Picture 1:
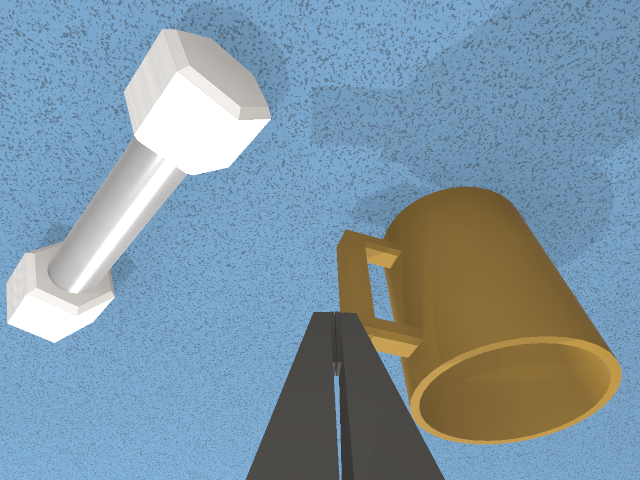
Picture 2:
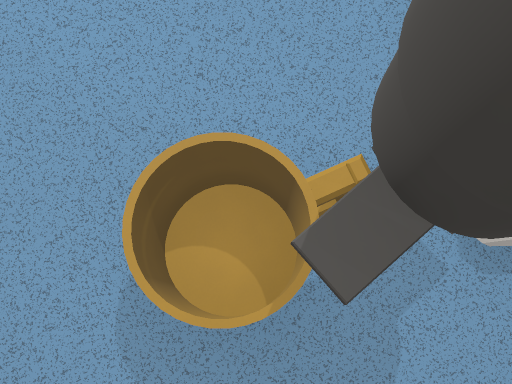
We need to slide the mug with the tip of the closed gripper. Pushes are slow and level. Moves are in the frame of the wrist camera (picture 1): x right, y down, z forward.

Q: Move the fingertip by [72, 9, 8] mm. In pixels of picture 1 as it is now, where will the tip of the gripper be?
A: [543, 339]

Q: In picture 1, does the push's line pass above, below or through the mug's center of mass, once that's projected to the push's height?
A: Above it

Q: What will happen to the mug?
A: It slides, and turns clockwise by about 35° (seen from above).

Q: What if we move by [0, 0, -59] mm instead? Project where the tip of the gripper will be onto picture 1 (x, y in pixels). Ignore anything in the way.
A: [345, 382]

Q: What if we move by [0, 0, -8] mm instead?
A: [334, 323]
